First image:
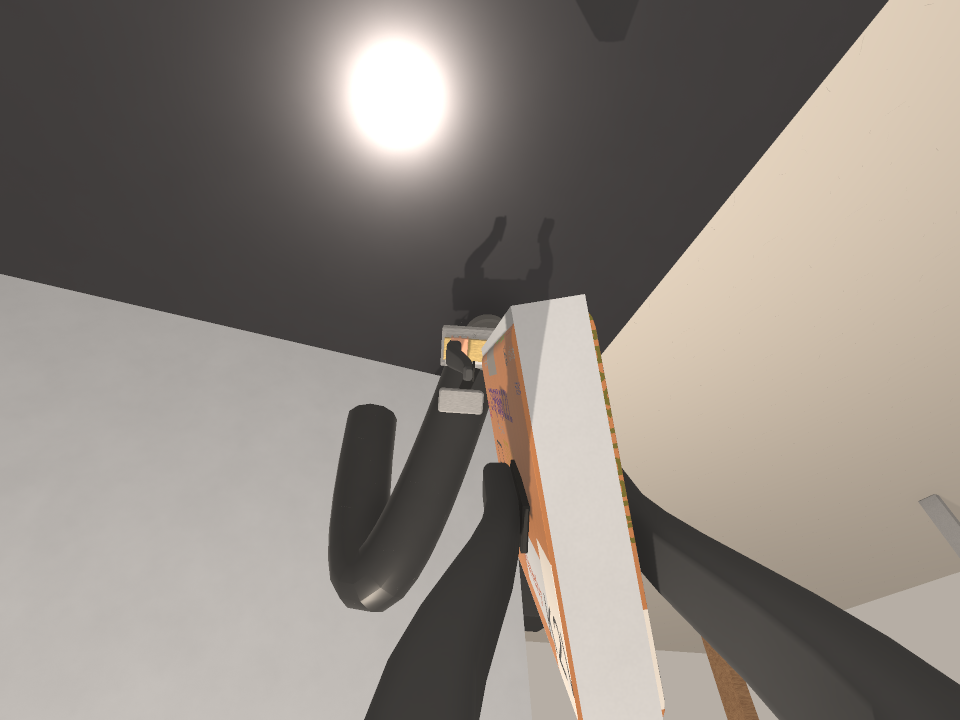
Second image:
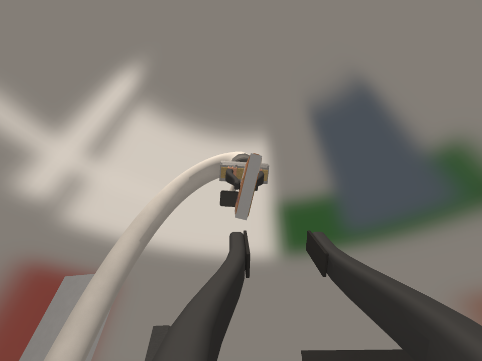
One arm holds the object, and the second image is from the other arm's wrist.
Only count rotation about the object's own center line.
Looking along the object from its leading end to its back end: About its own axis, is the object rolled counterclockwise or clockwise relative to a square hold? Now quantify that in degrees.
clockwise, 10°
